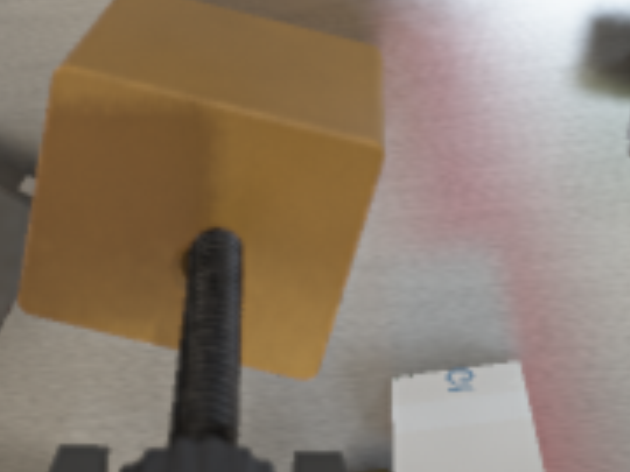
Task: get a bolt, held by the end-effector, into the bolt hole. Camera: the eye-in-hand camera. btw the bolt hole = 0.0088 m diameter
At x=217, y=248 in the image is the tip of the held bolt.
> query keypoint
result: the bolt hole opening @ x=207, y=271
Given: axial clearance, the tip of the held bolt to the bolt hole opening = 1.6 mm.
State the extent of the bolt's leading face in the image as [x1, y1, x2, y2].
[191, 226, 242, 270]
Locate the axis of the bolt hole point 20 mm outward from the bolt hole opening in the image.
x=180, y=367
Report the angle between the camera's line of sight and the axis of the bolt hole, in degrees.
38°
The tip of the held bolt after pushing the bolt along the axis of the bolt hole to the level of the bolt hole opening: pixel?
x=218, y=242
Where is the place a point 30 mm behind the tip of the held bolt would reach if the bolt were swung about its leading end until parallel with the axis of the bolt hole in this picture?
x=175, y=405
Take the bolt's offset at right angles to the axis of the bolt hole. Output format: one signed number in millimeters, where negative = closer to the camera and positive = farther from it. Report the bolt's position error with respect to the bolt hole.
-5.6
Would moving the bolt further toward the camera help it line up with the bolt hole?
No
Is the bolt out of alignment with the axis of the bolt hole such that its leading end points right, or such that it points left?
Left
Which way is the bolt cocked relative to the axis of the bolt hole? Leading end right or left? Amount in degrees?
Left, 7°
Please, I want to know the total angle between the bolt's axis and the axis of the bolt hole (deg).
7°
